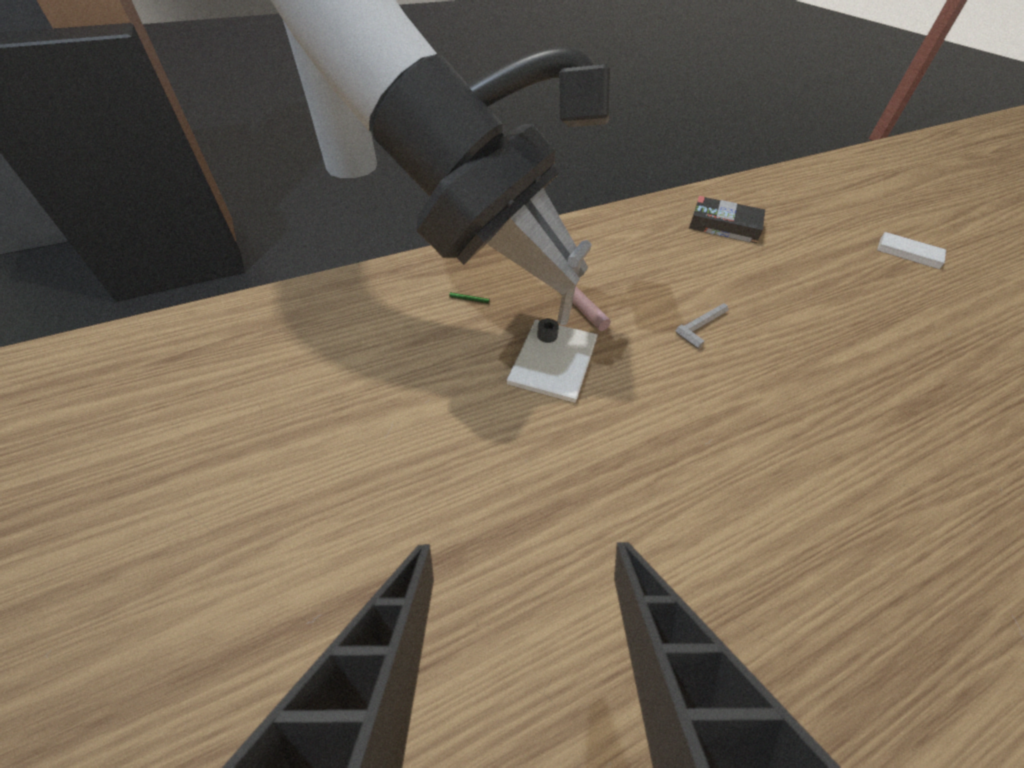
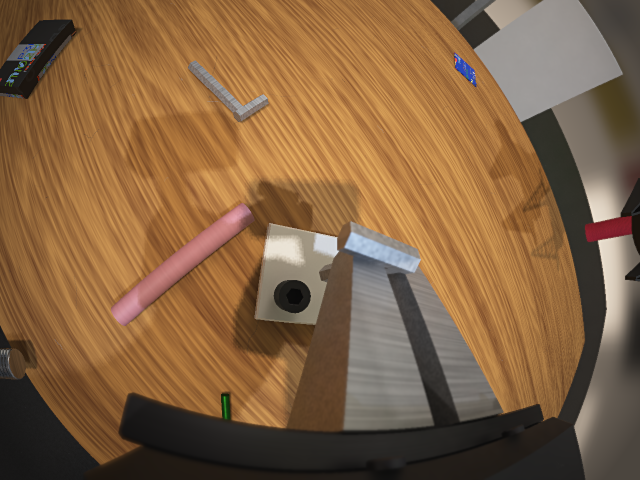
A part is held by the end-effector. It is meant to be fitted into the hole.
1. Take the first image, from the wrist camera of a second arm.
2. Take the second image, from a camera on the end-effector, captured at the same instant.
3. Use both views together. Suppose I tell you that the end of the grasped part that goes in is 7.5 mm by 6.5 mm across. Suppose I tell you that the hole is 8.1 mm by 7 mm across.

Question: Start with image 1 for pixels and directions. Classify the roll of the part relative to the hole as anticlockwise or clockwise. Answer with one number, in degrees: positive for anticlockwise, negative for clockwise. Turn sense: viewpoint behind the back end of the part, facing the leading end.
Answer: -9

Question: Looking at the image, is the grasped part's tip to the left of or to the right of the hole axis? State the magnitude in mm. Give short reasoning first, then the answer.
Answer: Leading end at x=562, y=322, hole at x=548, y=325
Gap along the axis ≈ 13.1 mm
Pushed straight in, it lands at x=560, y=336
Its miss has a component of 13.3 px to the right
Scale that way ≈ 1.45 px/mm
Offset = 13.3 / 1.45 = 9.2 mm
Final answer: 9.2 mm right

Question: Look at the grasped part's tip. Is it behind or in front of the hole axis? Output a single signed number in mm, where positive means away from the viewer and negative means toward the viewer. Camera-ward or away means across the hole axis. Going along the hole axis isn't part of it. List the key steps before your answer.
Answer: Image 1: leading end at x=562, y=322, hole at x=548, y=325
Image 2: leading end at x=326, y=274, hole at x=295, y=296
Let g be the gap along the axis, d the offset away from image 1's camera, and s the offset to the right in image 1
s ≈ 9.2 mm
In image 1 it looks 3.0 mm out along the axis: 0.75 g + 0.66 d - 0.01 s = 3.0
In image 2 it looks 11.3 mm out along the axis: 0.3 g - 0.93 d - 0.22 s = 11.3
Solving: g = 13.0 mm, d = -10.1 mm
Final answer: -10.1
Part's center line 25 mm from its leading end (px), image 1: x=568, y=291
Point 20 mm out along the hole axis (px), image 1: x=550, y=302
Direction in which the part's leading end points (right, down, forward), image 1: [-0.08, 0.66, 0.75]
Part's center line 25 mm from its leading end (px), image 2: x=356, y=267
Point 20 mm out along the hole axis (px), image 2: x=311, y=299
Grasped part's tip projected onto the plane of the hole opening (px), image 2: x=314, y=275
